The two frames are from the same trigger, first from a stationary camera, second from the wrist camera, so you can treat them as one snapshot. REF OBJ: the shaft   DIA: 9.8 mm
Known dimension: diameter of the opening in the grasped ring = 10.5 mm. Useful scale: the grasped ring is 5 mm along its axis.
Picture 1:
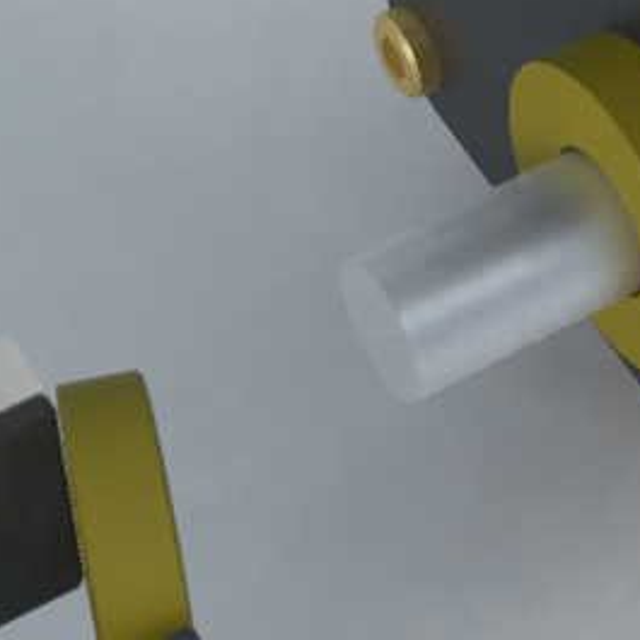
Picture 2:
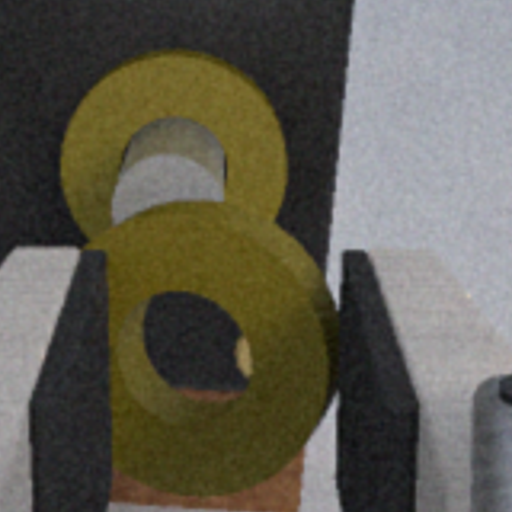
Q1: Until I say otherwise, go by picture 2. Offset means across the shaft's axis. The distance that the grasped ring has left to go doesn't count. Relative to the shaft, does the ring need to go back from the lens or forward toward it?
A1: Forward toward the lens, 5.7 mm.
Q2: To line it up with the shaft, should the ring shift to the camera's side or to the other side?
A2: the camera's side
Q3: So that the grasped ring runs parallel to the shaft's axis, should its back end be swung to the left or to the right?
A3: right
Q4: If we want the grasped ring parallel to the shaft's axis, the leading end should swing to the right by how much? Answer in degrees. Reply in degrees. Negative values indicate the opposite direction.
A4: -18
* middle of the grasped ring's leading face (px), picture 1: (171, 549)
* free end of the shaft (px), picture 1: (379, 331)
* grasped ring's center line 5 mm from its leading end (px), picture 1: (90, 565)
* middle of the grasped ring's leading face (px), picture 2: (205, 338)
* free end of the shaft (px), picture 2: (168, 210)
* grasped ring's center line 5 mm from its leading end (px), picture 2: (184, 357)
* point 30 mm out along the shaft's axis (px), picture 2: (152, 316)
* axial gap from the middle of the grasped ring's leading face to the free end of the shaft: 16.9 mm
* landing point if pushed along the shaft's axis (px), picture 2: (207, 276)
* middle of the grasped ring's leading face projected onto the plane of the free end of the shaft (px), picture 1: (410, 428)
